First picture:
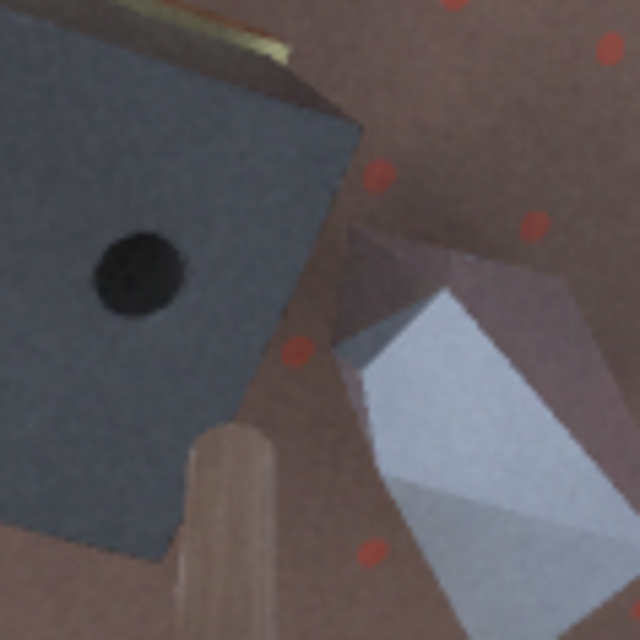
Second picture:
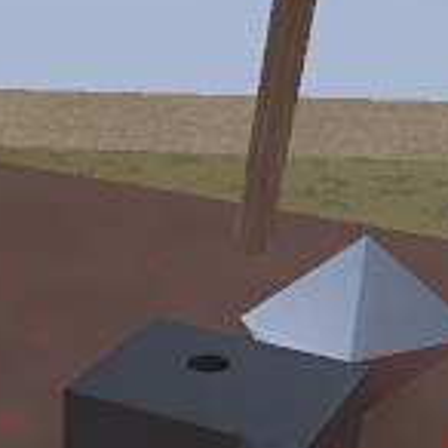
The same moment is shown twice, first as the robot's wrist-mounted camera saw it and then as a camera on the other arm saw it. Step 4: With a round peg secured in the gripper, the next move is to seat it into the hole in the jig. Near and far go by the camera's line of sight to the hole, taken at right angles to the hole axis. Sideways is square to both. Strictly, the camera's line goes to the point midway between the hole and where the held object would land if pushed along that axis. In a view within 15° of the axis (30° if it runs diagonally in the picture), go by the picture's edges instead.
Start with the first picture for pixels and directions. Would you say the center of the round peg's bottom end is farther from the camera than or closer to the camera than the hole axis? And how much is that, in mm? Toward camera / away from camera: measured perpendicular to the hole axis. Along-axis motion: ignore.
farther, 6.7 mm

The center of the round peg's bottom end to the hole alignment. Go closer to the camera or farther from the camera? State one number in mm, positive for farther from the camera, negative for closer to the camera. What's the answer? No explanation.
-6.7

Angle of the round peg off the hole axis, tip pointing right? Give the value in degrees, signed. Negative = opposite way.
16
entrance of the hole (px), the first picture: (141, 277)
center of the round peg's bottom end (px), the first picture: (231, 460)
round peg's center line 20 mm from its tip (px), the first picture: (224, 611)
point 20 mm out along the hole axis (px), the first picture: (198, 368)
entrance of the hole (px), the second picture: (207, 361)
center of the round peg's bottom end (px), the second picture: (251, 243)
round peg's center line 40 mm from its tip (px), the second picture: (287, 38)
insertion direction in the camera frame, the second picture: [0.00, 0.89, 0.45]
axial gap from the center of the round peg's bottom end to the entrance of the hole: 23.5 mm
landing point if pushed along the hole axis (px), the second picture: (242, 359)
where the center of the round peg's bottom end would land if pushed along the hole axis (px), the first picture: (161, 343)

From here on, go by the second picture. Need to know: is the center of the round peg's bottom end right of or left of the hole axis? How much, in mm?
right, 6.6 mm

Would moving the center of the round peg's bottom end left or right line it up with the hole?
left

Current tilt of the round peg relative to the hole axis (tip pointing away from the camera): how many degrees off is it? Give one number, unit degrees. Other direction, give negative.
16

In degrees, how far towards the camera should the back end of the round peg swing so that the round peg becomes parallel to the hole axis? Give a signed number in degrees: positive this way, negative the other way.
-16

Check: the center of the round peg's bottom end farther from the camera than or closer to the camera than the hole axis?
farther

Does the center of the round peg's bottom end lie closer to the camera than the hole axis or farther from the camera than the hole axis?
farther
